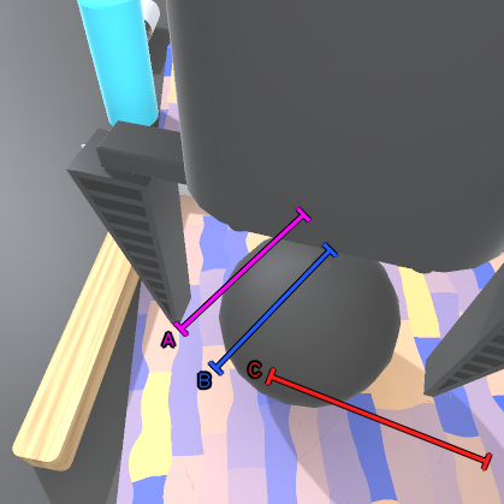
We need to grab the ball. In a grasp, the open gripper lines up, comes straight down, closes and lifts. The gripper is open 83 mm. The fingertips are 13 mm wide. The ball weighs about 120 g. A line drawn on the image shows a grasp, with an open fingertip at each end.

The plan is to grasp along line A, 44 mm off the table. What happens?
It slips out as the fingers close.
